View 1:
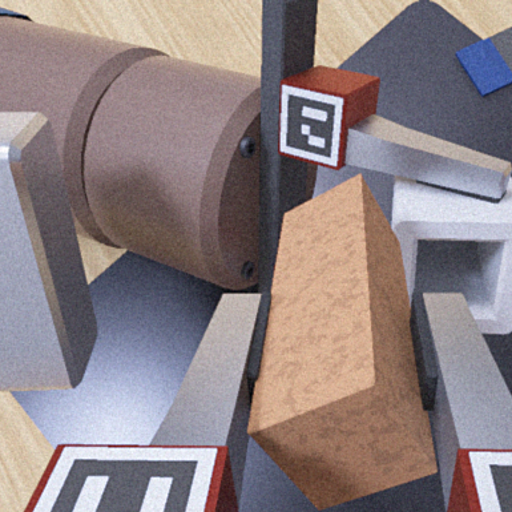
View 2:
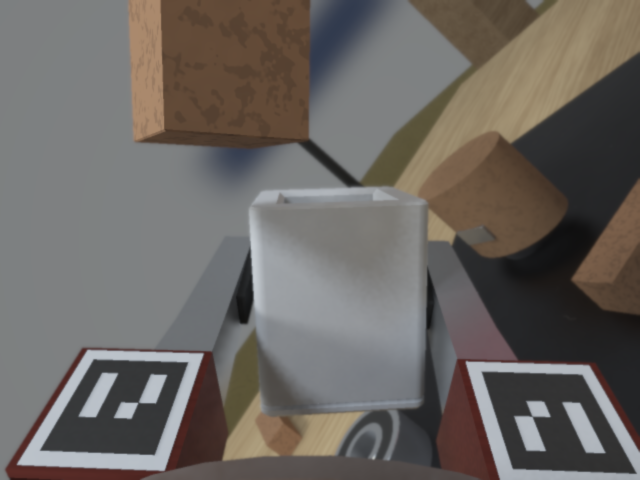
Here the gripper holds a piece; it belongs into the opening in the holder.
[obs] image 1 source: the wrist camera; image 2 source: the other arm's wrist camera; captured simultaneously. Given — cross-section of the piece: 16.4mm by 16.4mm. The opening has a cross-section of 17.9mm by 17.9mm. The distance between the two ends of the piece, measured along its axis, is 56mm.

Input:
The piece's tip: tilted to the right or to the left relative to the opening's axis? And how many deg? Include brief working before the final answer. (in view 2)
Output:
Tip at (217, 141)
10 mm back along its center line: (215, 57)
If it were straight, that would be at (210, 55)
The difference has a component of 4.0 px to the right
At about 8.5 px/mm, that's 4.0 / 8.5 = 0.5 mm
Its tail end leans asin(0.5 / 10) = 3° that way, so its tip points to the left
Answer: 3° left

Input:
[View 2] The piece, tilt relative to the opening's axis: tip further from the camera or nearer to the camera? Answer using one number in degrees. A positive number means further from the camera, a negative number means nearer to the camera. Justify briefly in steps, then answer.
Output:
If it were straight, the piece would be seen about 91° from end-on
It's seen about 95° from end-on
Its tail end leans 95 - 91 = 4° further from the camera, so its tip points nearer to the camera
Answer: -4

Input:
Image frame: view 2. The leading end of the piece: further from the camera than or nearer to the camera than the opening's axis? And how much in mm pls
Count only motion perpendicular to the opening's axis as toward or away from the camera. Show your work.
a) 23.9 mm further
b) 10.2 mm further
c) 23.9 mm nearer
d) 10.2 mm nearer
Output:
View 2: tip at (217, 141), opening at (332, 195)
View 1: tip at (342, 228), opening at (456, 279)
Let g be the gap along the axis, d the offset away from view 2's camera, and s the offset to the right in view 2
s ≈ -16.6 mm
In view 2 it looks 6.9 mm out along the axis: 0.99 g + 0.11 d + 0.01 s = 6.9
In view 1 it looks -19.4 mm across the axis (right is positive): 0.97 d - 0.23 s = -19.4
Solving: g = 9.8 mm, d = -23.9 mm
Answer: c

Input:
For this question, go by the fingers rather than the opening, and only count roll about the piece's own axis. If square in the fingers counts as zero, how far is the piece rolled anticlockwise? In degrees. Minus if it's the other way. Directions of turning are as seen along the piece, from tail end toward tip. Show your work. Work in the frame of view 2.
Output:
Across its tip, its midline runs from (146, 137) to (277, 145)
Square in the fingers, that would run from (148, 140) to (284, 143)
So it's rolled about 29° anticlockwise
Answer: 29

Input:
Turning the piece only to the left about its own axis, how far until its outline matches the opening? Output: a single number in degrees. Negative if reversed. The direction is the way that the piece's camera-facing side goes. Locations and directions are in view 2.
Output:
29
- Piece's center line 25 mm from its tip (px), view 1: (343, 301)
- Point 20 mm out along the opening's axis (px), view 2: (330, 79)
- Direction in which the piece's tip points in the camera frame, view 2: [-0.01, 0.99, 0.13]
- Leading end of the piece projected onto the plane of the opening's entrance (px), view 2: (222, 219)
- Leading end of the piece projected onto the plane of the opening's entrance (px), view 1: (346, 208)

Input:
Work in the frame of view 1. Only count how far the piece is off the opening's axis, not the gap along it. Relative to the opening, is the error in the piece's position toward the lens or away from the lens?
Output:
Toward the lens

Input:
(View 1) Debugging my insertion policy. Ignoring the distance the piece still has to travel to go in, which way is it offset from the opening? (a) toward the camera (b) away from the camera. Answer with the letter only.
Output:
a

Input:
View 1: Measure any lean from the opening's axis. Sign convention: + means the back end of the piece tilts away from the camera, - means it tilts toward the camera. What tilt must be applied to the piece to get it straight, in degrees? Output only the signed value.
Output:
-3

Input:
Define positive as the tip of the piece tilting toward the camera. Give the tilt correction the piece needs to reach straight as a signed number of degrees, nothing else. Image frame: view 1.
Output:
-3
